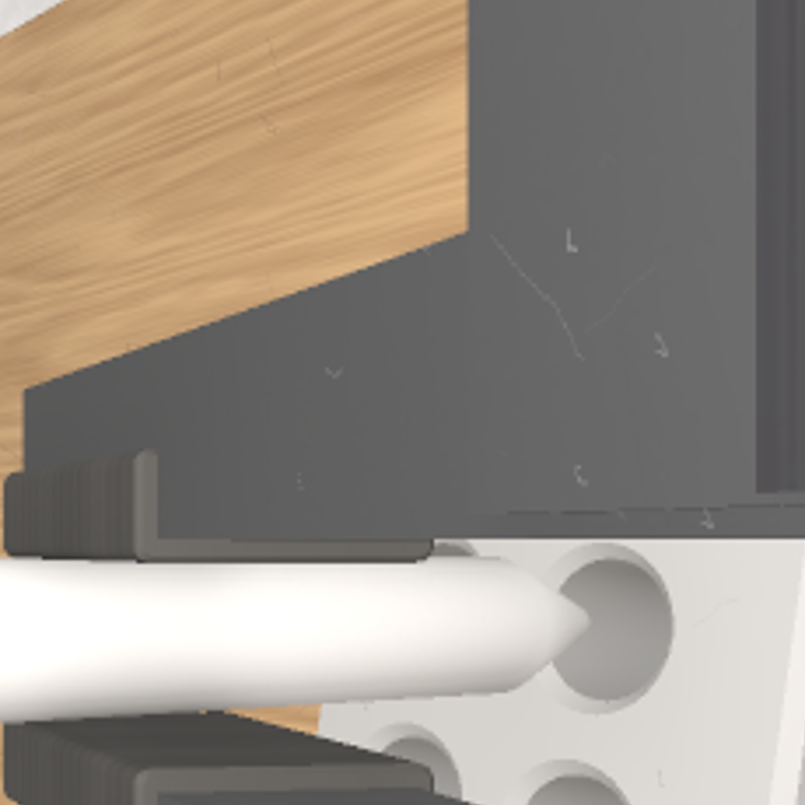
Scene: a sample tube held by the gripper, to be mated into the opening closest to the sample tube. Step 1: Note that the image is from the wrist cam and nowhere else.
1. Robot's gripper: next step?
Tilt the sample tube's back end 6° up in the image, pivoting on its leading end. Then slide it straight in.
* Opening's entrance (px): (595, 628)
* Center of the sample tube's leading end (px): (575, 622)
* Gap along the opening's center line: 2.8 mm
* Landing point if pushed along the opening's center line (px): (592, 624)
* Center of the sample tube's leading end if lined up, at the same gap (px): (578, 625)
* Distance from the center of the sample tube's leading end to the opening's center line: 0.6 mm
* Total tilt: 7°
